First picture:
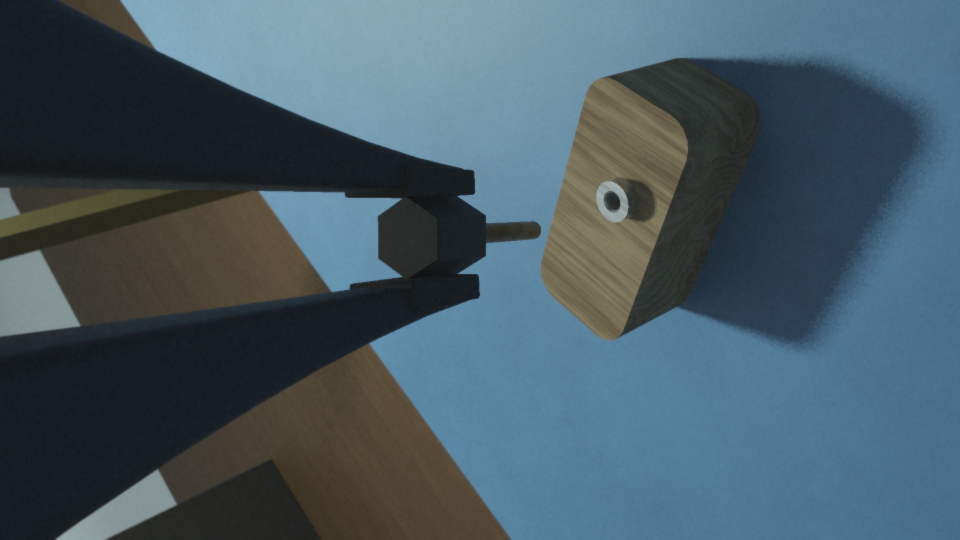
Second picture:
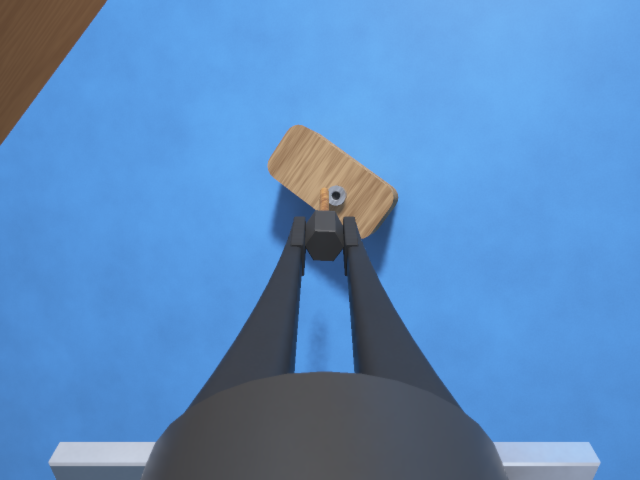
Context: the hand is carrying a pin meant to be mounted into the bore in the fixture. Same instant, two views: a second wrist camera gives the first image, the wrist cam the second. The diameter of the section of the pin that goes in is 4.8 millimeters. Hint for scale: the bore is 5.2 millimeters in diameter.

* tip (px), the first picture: (532, 230)
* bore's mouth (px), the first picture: (612, 201)
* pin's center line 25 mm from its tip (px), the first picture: (486, 233)
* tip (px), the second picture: (324, 191)
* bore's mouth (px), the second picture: (335, 195)
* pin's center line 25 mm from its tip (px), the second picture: (324, 212)
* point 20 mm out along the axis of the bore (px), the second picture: (327, 195)
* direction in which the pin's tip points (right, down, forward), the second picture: [0.00, -0.48, 0.88]
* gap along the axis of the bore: 0.0283 m
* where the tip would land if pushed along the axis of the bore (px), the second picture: (336, 191)
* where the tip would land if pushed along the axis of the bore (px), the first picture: (606, 201)
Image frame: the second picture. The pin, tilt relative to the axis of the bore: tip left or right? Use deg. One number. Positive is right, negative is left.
-13
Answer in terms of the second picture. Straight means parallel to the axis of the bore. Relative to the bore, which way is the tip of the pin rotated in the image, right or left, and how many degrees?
Left, 13 degrees
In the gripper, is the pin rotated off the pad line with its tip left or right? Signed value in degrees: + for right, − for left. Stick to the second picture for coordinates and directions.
0
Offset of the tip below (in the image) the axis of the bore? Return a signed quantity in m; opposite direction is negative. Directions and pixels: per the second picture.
-0.0022
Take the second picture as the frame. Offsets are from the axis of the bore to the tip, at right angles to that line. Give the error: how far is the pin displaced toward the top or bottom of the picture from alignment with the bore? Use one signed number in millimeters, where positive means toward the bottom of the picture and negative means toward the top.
-2.2 mm
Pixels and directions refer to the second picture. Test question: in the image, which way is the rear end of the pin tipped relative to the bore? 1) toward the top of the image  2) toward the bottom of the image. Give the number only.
2
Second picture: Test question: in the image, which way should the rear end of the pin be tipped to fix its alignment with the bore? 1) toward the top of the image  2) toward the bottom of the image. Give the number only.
1
